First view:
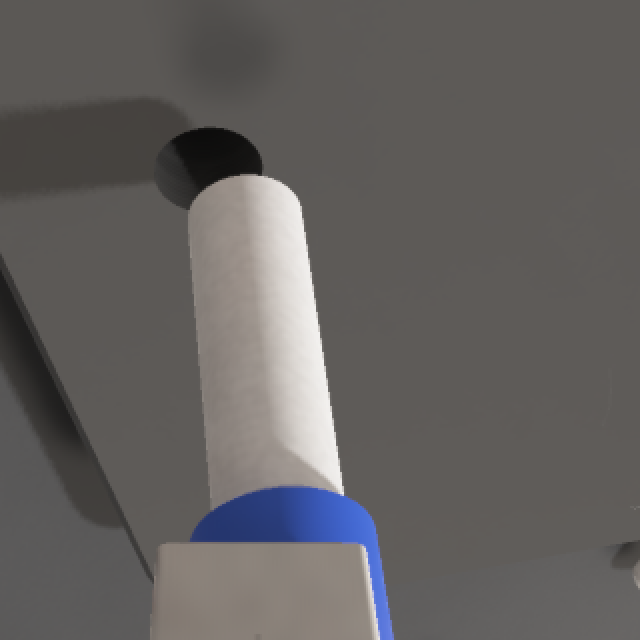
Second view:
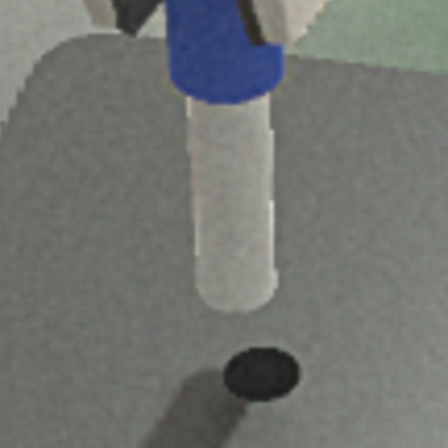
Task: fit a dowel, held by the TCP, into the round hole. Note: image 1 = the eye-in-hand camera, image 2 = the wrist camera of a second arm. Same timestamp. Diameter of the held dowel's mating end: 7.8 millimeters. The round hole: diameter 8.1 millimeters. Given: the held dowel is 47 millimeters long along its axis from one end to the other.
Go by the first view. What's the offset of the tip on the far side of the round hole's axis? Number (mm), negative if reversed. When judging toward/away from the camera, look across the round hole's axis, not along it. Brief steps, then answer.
The first view: tip at (243, 207), round hole at (208, 170)
The second view: tip at (237, 294), round hole at (261, 374)
Let g be the gap along the axis, d the offset away from the first view's camera, and s the offset to the right in the first view
s ≈ 2.2 mm
In the first view it looks 2.7 mm out along the axis: 0.65 g + 0.76 d - 0.01 s = 2.7
In the second view it looks 8.2 mm out along the axis: 0.71 g - 0.31 d + 0.63 s = 8.2
Solving: g = 8.1 mm, d = -3.4 mm
So: -3.4
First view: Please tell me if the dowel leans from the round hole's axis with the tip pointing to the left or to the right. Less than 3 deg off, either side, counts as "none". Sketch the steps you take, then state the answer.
Tip at (243, 207)
20 mm back along its center line: (269, 432)
If it were straight, that would be at (266, 428)
The difference has a component of 2.5 px to the right
At about 16.47 px/mm, that's 2.5 / 16.47 = 0.2 mm
Its rear end leans asin(0.2 / 20) = 1° that way, so its tip points to the left
So: none
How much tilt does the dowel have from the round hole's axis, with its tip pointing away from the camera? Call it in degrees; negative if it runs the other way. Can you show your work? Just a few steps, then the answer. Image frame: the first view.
Tip at (243, 207)
20 mm back along its center line: (269, 432)
If it were straight, that would be at (266, 428)
The difference has a component of 4.0 px further from the camera
At about 10.61 px/mm, that's 4.0 / 10.61 = 0.4 mm
Its rear end leans asin(0.4 / 20) = 1° that way, so its tip points nearer to the camera
So: -1
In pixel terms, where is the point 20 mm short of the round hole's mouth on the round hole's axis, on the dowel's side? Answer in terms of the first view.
(225, 370)
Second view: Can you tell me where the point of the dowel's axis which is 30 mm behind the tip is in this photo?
(226, 53)
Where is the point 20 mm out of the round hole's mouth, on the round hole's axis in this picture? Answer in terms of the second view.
(252, 225)
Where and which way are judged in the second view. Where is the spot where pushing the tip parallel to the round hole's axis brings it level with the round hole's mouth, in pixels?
(241, 351)
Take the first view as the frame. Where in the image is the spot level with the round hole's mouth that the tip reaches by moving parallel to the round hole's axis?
(235, 132)
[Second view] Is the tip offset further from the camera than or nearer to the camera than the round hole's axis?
further
